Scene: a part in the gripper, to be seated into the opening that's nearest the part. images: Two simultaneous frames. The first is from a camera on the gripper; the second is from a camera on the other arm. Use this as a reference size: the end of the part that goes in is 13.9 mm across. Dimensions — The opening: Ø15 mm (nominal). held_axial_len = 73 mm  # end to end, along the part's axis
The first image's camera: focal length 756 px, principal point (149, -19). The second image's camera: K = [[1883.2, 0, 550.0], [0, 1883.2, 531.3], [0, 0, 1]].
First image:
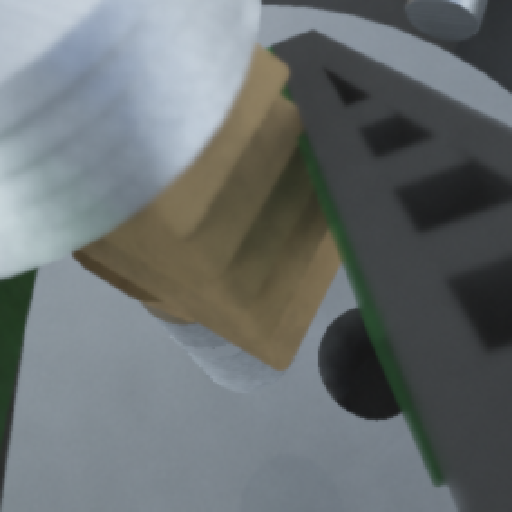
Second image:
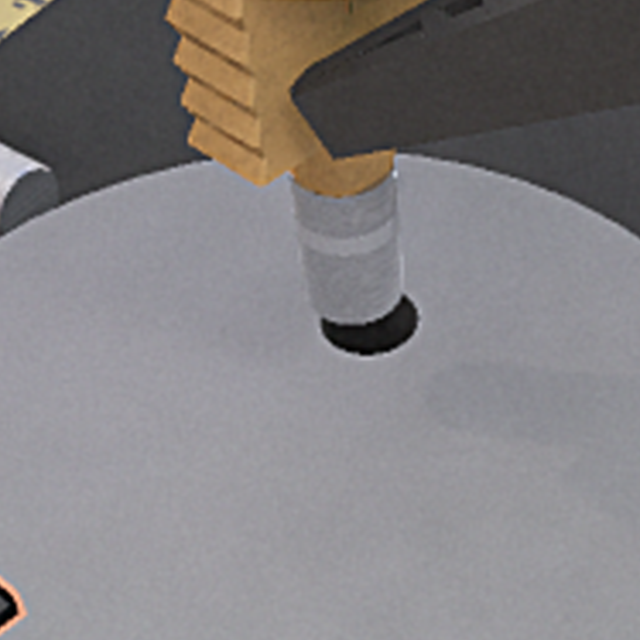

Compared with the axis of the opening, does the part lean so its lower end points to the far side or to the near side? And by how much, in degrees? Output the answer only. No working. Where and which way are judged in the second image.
Near side, 2 degrees
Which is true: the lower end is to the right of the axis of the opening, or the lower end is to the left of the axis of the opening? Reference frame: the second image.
Left
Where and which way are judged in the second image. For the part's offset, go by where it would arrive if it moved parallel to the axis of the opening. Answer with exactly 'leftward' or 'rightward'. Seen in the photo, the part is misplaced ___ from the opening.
leftward
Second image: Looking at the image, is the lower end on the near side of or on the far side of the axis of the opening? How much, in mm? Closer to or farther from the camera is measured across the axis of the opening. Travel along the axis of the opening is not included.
Near side, 12.3 mm
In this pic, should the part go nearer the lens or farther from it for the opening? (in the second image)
Farther
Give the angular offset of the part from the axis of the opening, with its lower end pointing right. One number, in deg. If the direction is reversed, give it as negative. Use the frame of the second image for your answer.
0
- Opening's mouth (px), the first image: (371, 360)
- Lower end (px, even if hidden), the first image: (247, 335)
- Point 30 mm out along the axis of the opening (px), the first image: (318, 273)
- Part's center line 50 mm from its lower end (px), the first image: (84, 121)
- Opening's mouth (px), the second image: (369, 319)
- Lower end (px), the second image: (354, 291)
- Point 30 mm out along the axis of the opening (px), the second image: (355, 167)
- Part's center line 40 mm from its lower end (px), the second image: (330, 52)
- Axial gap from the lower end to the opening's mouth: 18.1 mm
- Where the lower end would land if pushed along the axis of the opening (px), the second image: (363, 379)
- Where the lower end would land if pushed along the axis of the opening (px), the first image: (286, 379)
